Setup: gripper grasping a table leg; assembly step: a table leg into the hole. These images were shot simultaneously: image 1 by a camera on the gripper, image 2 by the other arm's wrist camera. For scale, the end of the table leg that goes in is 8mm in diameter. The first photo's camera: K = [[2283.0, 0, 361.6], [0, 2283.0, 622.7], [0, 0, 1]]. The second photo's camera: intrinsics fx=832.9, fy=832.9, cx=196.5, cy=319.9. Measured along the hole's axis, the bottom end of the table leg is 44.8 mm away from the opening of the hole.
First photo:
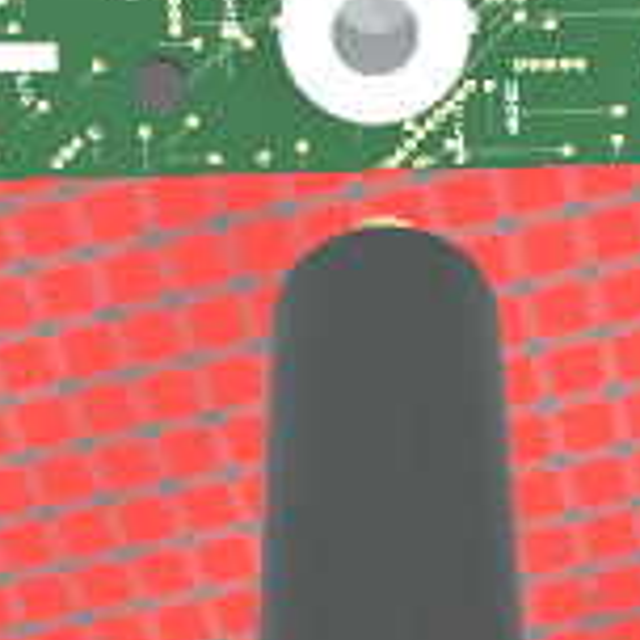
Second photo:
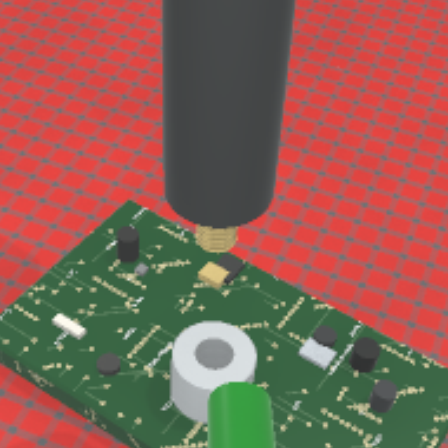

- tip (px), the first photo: [384, 252]
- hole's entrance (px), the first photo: [375, 33]
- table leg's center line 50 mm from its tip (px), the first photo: [389, 565]
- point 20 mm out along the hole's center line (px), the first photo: [374, 99]
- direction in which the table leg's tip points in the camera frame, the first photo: [0.00, -0.60, 0.80]
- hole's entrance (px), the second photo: [214, 353]
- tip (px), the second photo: [216, 238]
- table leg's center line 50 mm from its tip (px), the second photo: [227, 14]
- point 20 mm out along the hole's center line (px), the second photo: [220, 300]
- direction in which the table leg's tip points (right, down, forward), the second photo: [-0.01, 0.58, 0.81]
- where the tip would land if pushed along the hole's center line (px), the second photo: [203, 370]
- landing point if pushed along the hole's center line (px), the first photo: [383, 84]
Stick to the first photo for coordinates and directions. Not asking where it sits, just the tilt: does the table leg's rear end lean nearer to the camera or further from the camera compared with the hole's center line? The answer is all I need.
further
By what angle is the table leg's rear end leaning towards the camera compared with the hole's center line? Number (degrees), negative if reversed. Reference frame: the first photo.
-3.8
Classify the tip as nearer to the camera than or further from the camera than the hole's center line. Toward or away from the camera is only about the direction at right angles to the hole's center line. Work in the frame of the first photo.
further
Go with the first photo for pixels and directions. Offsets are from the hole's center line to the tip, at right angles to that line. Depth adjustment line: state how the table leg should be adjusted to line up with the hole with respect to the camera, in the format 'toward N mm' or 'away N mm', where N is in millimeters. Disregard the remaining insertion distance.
toward 5.7 mm
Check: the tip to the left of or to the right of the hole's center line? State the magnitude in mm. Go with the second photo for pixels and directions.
left, 2.1 mm
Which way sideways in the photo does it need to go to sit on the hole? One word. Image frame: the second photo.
right
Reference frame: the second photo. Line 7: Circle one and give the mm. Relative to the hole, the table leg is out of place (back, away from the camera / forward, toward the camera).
Forward, toward the camera, 5.4 mm
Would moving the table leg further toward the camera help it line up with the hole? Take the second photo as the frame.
No
